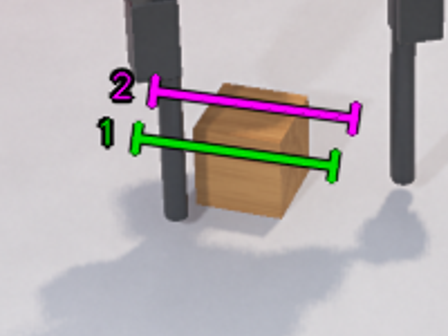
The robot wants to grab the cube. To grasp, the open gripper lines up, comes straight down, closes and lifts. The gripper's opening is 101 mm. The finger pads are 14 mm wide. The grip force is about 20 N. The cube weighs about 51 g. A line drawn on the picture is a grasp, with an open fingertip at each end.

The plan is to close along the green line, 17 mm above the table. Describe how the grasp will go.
It's held firmly, and lifts cleanly.
